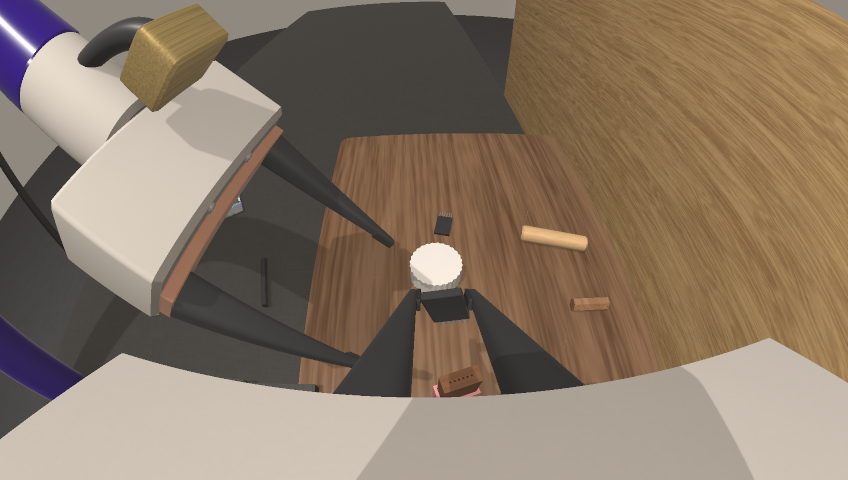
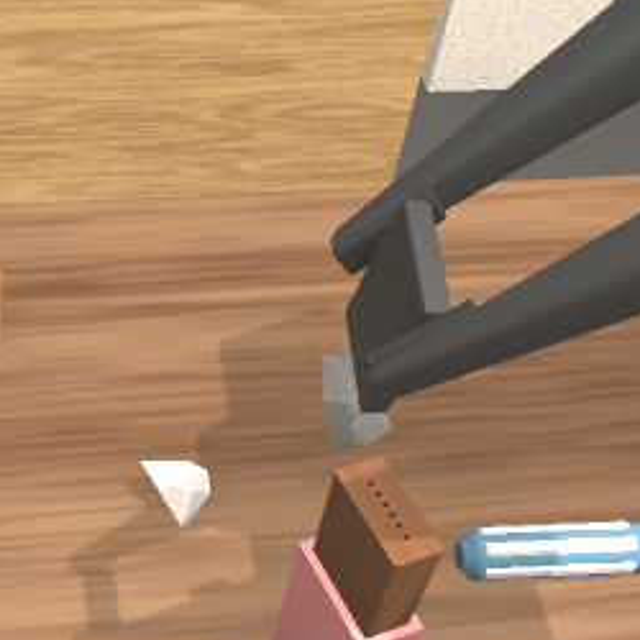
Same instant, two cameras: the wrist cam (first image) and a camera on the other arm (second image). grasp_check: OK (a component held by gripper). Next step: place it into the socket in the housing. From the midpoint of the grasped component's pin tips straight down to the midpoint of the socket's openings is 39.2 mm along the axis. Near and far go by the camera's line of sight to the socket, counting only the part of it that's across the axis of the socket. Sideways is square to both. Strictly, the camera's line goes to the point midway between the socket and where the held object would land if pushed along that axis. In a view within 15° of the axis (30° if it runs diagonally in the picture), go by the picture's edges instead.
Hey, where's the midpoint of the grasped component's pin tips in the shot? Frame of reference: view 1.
(454, 323)
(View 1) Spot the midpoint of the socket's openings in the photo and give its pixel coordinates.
(461, 378)
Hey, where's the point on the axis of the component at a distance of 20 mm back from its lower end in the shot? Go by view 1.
(446, 306)
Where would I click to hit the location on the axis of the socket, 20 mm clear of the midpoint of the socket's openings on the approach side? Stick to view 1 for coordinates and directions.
(465, 368)
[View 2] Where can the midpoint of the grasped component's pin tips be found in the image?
(348, 388)
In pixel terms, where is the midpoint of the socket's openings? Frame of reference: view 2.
(388, 509)
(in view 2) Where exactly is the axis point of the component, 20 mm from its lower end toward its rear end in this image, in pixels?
(394, 311)
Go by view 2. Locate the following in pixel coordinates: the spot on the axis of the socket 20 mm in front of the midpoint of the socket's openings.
(415, 437)
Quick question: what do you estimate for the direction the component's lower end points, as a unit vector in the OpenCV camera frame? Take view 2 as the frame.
[-0.12, 0.38, 0.92]
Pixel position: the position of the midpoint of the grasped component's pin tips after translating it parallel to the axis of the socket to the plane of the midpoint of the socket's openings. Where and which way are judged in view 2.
(305, 541)
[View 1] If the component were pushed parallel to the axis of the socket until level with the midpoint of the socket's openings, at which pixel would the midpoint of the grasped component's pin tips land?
(448, 352)
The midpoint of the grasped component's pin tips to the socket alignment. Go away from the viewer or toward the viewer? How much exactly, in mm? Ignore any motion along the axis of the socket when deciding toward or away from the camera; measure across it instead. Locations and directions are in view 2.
12.6 mm away
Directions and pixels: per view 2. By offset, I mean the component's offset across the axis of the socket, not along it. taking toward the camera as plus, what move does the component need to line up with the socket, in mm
-12.6 mm
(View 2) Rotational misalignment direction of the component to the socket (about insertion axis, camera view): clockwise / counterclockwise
clockwise
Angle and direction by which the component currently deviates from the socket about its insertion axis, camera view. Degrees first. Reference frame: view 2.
18° clockwise
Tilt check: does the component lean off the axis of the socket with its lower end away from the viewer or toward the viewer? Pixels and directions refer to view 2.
away
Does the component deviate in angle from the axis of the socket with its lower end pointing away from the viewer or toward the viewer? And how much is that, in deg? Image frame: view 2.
12° away
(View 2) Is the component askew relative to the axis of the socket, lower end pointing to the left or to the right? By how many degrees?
9° left
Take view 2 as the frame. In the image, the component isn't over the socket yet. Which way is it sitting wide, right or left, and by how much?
Left, 12.1 mm
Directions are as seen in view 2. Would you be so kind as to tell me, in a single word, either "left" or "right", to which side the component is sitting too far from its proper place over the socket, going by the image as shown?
left
